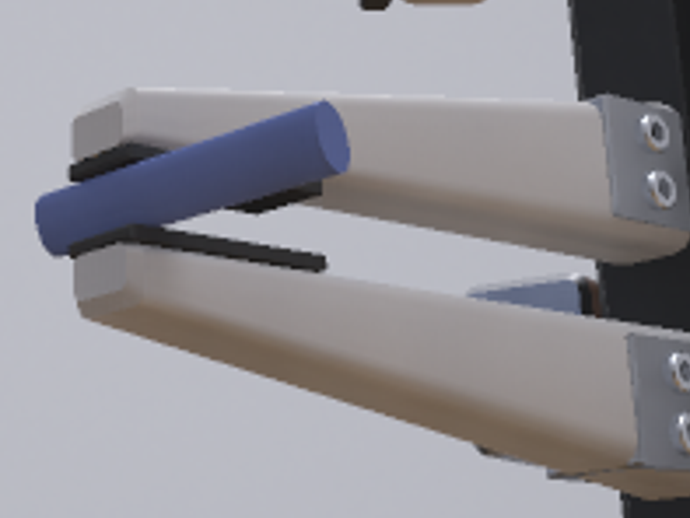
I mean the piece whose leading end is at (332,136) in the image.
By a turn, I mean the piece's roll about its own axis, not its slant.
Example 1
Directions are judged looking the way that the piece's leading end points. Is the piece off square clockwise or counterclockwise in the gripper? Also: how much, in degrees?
clockwise, 17°
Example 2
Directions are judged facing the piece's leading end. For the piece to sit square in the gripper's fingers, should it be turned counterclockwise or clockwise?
clockwise
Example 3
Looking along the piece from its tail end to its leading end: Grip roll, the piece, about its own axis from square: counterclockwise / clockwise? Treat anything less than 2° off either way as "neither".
clockwise
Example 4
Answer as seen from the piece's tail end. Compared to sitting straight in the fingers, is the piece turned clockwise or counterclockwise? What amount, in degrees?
clockwise, 17°
